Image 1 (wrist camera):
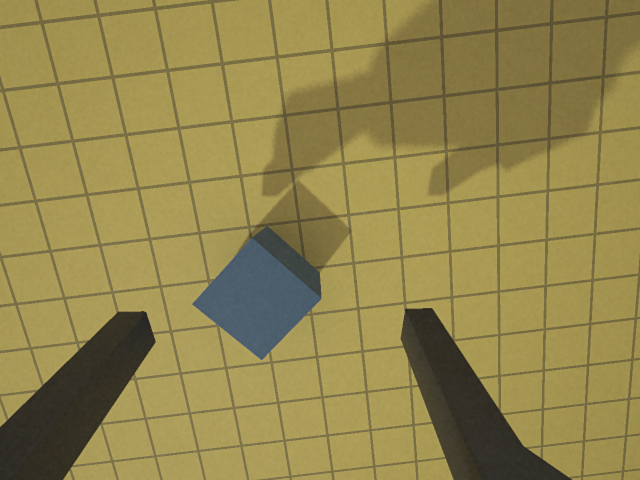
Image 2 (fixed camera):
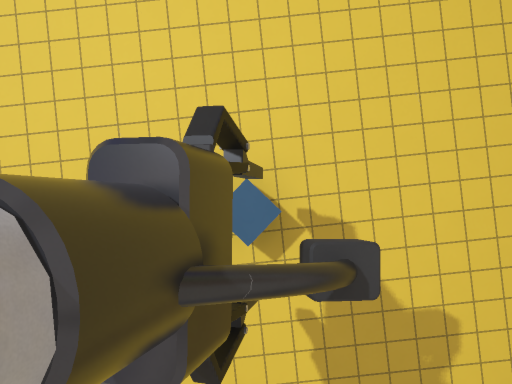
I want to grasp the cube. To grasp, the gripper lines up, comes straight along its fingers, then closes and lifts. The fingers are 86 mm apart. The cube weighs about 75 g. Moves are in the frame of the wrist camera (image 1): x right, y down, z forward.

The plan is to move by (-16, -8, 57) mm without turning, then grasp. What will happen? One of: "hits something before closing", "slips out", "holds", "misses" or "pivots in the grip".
holds
